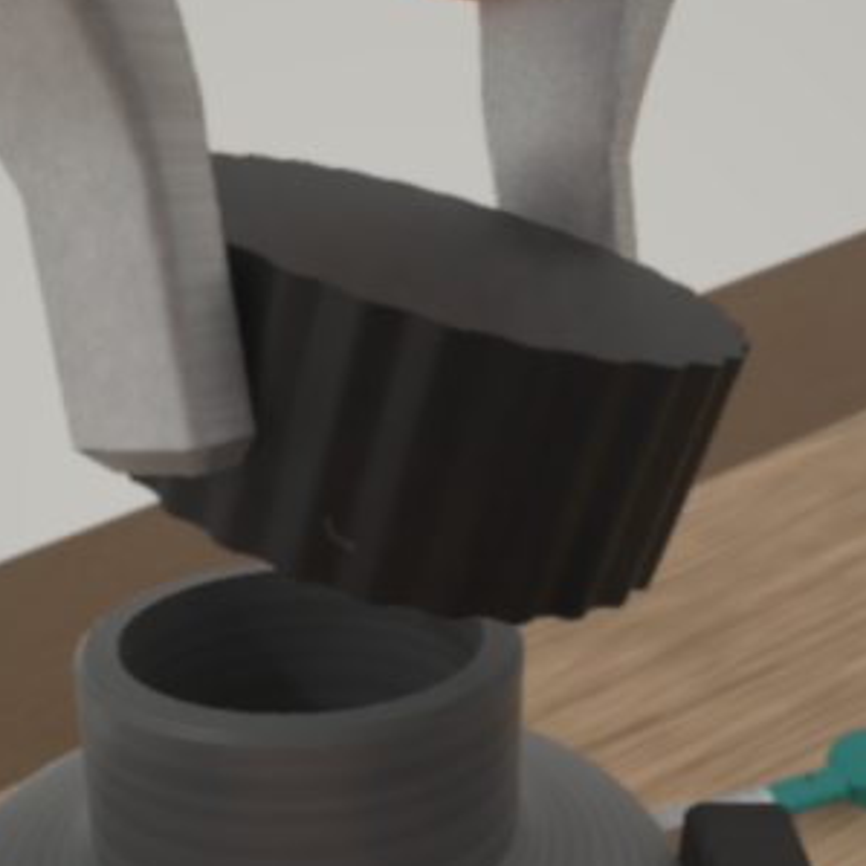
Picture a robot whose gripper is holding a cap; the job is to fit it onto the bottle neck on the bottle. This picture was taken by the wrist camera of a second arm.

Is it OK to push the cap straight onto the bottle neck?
Not yet. Tilt the cap's tail end 14.6 deg left and 9.5 deg away from the camera, pivoting on its leading end. Move the cap 8.1 mm left and 4.4 mm away from the camera. Then guide it straight on.

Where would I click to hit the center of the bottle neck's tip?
(303, 629)

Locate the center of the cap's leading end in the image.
(391, 465)

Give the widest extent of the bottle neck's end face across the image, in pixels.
431

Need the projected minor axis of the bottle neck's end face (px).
172

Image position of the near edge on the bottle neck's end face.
(295, 731)

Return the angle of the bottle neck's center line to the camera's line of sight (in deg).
67.0

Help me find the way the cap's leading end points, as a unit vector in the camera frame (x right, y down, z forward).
[-0.26, 0.87, 0.42]

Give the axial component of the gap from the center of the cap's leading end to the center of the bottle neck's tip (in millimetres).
16.8

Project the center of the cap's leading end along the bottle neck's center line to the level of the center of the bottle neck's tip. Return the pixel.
(392, 646)

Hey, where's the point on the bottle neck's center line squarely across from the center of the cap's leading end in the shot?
(297, 454)
